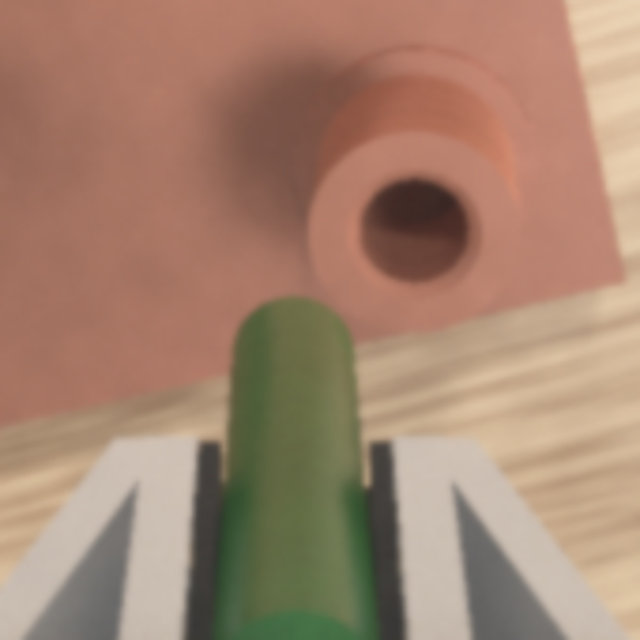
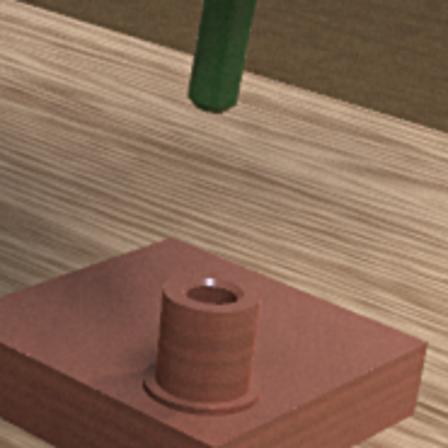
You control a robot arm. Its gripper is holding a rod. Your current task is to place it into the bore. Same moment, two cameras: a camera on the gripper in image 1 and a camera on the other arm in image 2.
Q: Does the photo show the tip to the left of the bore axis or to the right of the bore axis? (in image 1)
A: Left
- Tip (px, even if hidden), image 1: (293, 348)
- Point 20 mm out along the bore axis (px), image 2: (225, 173)
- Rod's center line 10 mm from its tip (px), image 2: (222, 44)
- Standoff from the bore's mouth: 27.9 mm
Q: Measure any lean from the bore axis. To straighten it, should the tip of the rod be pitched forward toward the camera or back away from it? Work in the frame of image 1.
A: The tip should be pitched forward toward the camera.
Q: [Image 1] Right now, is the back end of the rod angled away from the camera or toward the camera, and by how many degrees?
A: Toward the camera, 3 degrees
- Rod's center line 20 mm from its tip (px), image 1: (294, 459)
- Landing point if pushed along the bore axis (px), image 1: (313, 212)
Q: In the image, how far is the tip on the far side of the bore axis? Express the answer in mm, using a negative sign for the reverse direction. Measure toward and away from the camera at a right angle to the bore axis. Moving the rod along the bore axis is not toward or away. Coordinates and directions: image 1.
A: -1.1
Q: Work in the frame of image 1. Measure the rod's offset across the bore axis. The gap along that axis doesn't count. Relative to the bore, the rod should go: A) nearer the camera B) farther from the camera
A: B
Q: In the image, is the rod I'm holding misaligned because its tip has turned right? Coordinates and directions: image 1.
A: No
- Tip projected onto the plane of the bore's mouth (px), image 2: (194, 272)
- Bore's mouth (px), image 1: (413, 235)
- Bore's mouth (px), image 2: (212, 291)
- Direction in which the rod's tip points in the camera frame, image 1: [0.00, -0.40, 0.92]
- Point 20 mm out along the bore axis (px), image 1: (411, 330)
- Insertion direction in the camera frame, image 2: [-0.08, 0.82, 0.57]
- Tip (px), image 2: (210, 107)
